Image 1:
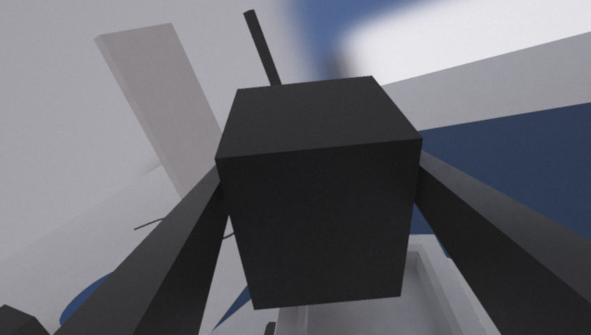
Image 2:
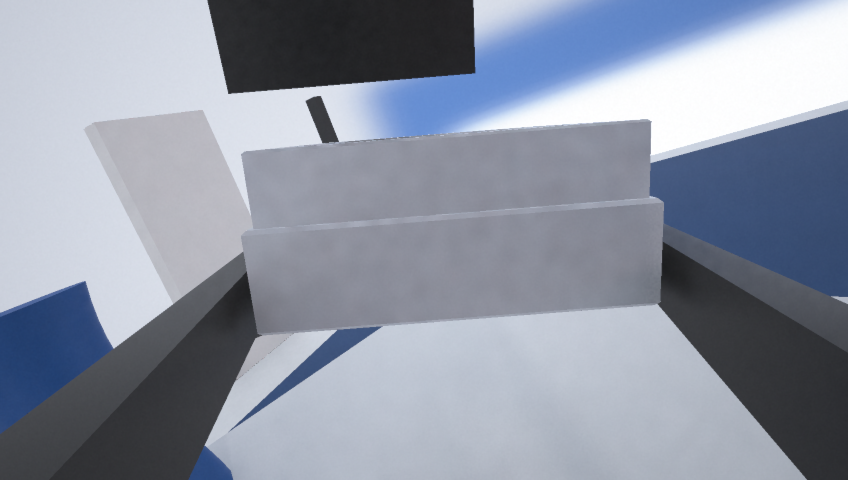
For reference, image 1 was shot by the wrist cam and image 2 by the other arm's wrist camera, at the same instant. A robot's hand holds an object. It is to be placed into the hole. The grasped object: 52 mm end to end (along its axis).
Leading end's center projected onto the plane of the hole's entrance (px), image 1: (321, 279)
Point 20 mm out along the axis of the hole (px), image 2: (430, 33)
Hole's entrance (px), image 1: (369, 287)
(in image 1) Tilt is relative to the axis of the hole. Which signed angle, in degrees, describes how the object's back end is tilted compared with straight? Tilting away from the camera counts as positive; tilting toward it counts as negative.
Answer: -10°
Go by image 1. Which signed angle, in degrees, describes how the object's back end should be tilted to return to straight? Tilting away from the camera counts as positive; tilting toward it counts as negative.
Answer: +10°
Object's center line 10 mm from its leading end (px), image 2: (349, 25)
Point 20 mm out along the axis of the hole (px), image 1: (370, 238)
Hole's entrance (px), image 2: (437, 134)
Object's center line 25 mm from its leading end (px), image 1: (315, 190)
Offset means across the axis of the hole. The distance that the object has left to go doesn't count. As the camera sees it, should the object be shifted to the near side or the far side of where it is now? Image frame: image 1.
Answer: the near side
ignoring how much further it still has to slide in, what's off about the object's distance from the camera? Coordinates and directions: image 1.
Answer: it's too far
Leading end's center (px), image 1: (319, 248)
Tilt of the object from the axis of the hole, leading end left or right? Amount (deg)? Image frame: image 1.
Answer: 1° left
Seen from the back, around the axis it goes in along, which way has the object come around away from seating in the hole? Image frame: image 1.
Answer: Counterclockwise
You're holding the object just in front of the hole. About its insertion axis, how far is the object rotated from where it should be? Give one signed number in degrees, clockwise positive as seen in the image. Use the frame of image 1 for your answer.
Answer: -6°
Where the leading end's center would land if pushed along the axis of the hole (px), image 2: (362, 140)
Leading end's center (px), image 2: (355, 76)
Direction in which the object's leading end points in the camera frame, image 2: [0.07, 0.92, 0.39]
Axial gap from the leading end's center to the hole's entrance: 13 mm
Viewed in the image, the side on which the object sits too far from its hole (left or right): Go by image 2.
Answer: Left
